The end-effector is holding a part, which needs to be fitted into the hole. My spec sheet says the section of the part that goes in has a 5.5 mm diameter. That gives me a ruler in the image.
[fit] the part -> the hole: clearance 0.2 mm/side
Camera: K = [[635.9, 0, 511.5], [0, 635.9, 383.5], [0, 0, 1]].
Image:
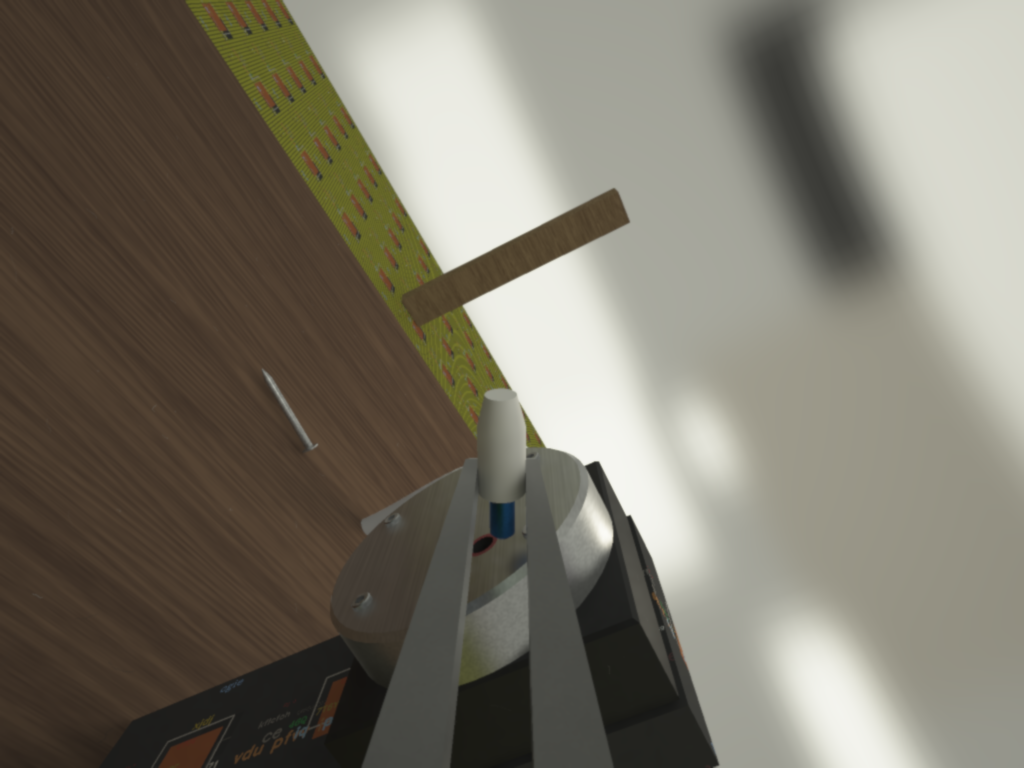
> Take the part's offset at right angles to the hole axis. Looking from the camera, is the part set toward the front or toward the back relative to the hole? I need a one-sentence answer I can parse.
It is set toward the front.
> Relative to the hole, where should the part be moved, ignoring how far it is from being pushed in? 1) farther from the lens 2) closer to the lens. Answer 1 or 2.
1
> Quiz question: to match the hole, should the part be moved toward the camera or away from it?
Away from it
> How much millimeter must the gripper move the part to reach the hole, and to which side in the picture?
5.1 mm to the left
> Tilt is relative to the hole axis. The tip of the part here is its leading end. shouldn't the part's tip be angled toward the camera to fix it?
yes
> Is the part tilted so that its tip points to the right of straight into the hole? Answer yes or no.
no
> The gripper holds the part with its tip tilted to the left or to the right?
The tip is tilted to the left.
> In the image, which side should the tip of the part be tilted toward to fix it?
Right
